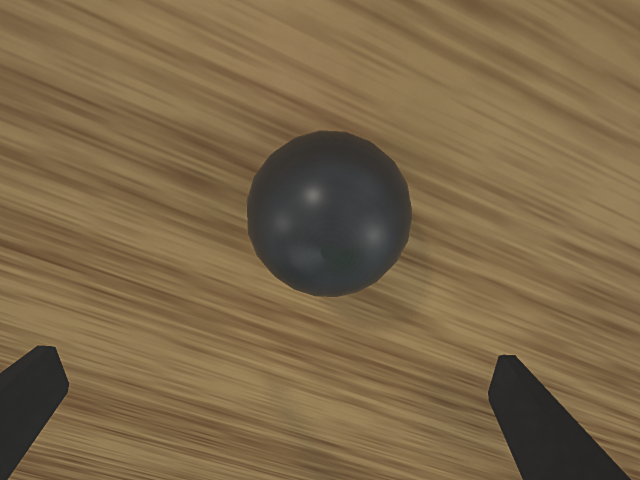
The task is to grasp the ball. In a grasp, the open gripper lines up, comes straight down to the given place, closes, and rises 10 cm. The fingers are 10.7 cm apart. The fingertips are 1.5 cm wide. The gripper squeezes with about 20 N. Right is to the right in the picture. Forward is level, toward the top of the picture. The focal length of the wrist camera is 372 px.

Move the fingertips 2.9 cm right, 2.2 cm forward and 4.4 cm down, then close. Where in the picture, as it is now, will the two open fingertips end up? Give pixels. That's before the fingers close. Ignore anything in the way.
[215, 216] and [541, 222]

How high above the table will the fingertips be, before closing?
3.4 cm

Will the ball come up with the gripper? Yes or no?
Yes
